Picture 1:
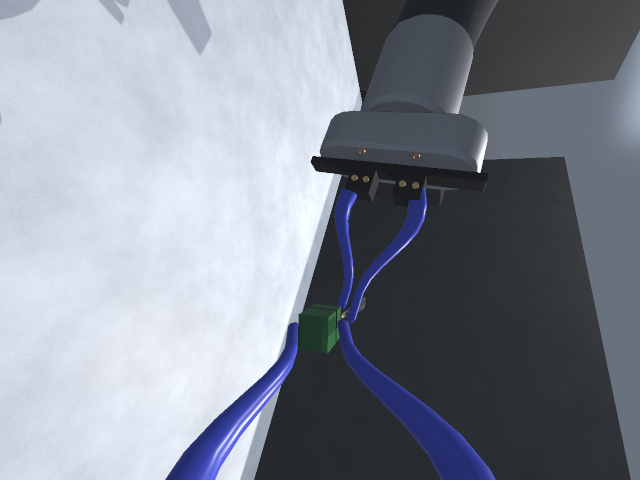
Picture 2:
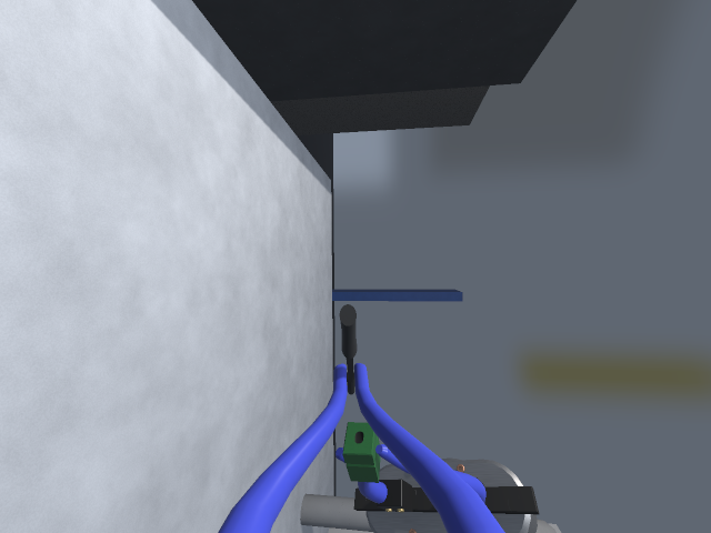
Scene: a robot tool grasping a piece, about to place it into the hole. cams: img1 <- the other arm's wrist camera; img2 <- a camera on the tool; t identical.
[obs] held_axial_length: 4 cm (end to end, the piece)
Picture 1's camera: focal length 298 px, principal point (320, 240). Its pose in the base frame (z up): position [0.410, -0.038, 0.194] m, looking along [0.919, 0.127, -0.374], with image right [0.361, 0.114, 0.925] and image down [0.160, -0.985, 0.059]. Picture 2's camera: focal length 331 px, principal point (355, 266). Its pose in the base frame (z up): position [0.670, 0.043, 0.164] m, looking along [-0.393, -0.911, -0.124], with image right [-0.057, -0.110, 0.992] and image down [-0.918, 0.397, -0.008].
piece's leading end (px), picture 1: (339, 315)
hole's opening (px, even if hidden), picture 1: (327, 320)
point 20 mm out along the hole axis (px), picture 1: (337, 311)
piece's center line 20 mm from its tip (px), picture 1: (351, 308)
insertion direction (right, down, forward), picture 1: [-0.29, -0.01, -0.96]
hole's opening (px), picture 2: (359, 437)
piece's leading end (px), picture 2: (351, 391)
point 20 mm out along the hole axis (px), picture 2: (351, 408)
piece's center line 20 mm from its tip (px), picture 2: (349, 356)
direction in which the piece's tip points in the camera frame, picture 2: [0.02, 0.85, 0.53]
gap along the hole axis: 25 mm
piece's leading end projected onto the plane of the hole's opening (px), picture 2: (360, 429)
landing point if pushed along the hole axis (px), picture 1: (327, 328)
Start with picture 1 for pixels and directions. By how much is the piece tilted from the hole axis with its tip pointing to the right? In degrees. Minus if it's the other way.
-8
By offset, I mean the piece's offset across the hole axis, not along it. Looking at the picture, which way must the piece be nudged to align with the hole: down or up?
Up
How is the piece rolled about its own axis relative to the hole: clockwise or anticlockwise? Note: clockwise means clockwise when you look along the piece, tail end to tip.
anticlockwise
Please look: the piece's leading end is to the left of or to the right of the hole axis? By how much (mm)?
0 mm
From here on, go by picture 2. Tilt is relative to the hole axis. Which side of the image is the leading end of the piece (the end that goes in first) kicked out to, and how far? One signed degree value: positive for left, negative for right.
7°
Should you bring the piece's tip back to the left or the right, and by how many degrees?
The right, 7°
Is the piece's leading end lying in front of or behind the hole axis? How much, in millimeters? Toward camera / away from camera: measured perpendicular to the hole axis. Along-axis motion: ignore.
4 mm behind
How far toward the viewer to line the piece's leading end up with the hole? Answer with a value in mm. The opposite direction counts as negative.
+4
